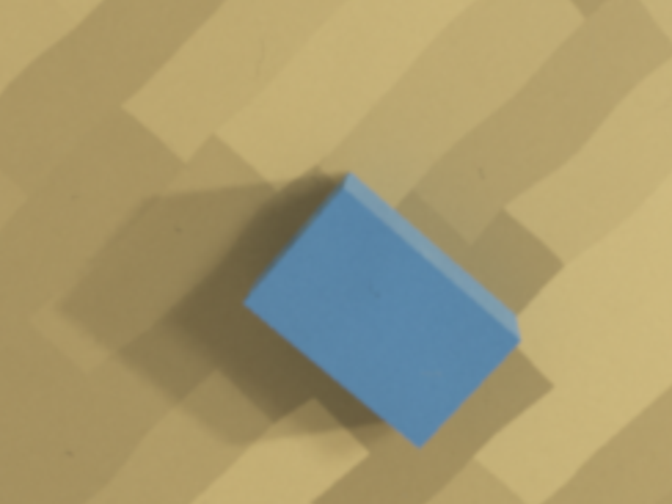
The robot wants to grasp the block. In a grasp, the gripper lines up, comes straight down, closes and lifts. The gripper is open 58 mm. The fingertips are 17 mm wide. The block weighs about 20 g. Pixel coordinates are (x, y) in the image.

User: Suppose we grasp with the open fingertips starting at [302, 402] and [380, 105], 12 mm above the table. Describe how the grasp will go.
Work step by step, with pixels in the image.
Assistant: Way in: clear.
The fingers overlap it by 6 mm from their tips.
Width at the pads: 35 mm
Once gripped, the pads press on it about 5° from head-on.
Weight: about 20 g
Center of mass: [384, 309], 11 mm horizontally from the middle of where it's gripped
The pads can hold that.
Answer: It's held firmly, and lifts cleanly.
